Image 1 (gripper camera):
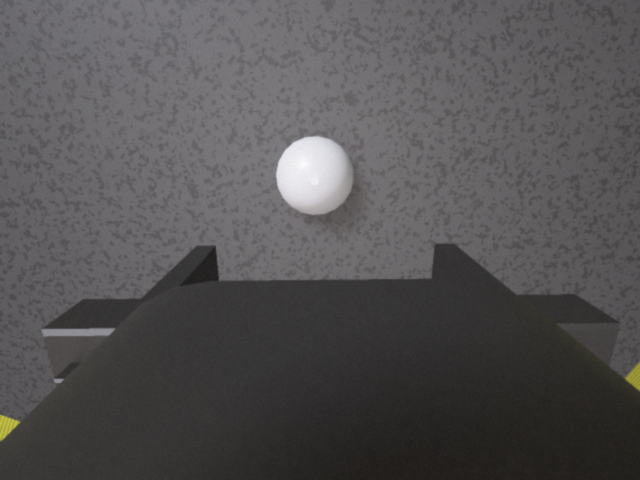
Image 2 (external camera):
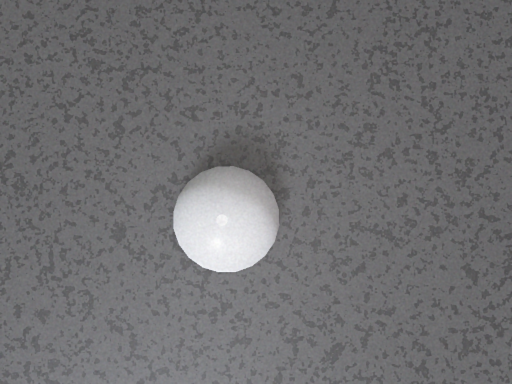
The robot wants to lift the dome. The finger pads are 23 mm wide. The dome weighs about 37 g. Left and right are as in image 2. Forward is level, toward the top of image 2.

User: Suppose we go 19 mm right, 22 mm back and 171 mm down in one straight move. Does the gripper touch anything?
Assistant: Yes
